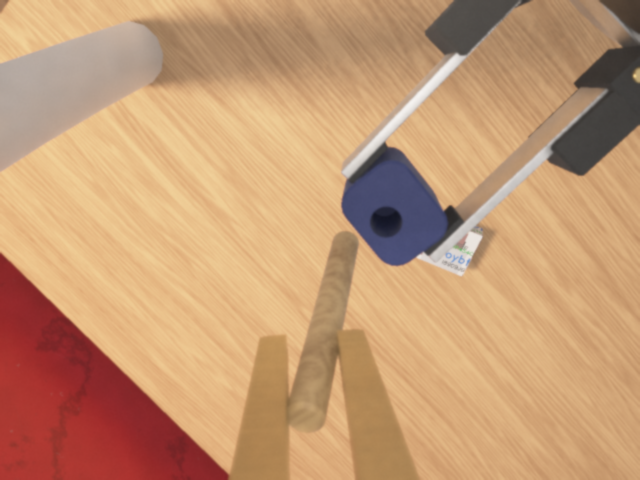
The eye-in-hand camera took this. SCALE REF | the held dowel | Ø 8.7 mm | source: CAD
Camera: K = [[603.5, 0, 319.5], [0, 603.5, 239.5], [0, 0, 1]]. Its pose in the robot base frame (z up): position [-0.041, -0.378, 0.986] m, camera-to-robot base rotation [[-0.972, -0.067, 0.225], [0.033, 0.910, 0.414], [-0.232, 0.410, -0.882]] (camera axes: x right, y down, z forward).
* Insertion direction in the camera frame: [0.08, -0.28, 0.96]

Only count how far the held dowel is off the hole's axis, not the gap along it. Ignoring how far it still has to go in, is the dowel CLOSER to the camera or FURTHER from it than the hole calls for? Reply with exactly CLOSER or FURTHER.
FURTHER
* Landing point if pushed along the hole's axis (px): (347, 233)
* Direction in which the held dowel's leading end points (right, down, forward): [0.15, -0.47, 0.87]
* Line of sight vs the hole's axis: 15 degrees

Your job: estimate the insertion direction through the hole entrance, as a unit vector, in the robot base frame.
[0.15, 0.14, -0.98]
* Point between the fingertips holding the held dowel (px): (312, 342)

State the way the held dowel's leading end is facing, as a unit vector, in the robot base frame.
[0.08, -0.06, -0.99]

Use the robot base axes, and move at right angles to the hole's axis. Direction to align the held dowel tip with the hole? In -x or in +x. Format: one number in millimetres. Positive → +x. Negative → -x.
-13

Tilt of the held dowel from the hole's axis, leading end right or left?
Right

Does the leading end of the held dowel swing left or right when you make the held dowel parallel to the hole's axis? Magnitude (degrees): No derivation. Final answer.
Left, 4 degrees

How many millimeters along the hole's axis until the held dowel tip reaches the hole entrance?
Unclear when looking along the axis: about 0 to 20 mm. A look from the side would help.
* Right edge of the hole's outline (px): (402, 222)

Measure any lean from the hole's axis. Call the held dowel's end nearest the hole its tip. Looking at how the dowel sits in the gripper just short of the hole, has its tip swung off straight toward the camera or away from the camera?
Its tip has swung 12° toward the camera.

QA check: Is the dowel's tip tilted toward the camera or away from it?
The tip is tilted 12° toward the camera.

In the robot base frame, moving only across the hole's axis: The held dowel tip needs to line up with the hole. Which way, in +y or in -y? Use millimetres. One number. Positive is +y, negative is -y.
-4
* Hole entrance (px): (386, 222)
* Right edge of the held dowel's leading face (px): (356, 242)
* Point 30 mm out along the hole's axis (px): (388, 248)

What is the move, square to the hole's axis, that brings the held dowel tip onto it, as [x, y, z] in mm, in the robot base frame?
[-13.0, -3.8, -2.6]
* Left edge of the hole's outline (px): (369, 221)
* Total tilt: 12 degrees
